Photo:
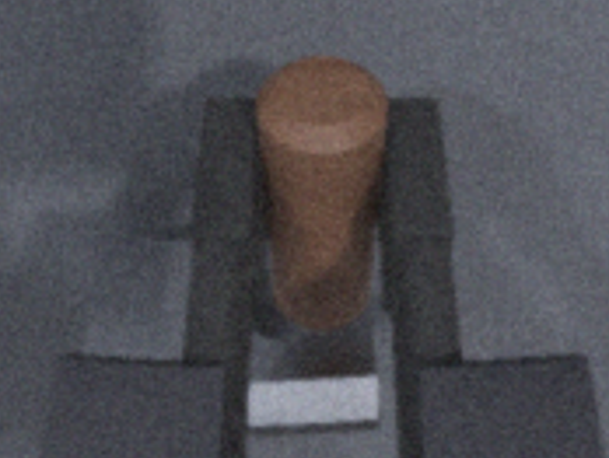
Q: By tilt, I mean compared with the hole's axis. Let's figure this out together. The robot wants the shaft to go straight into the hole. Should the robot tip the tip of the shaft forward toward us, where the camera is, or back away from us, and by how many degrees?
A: Forward toward us, 2.3 degrees.
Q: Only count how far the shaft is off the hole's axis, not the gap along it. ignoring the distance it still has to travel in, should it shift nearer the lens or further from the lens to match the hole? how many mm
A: further from the lens, 6 mm
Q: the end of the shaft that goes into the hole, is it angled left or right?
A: left
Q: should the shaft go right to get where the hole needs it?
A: no
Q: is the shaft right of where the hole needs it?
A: yes
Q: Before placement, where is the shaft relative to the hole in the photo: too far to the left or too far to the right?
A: It's too far to the right.
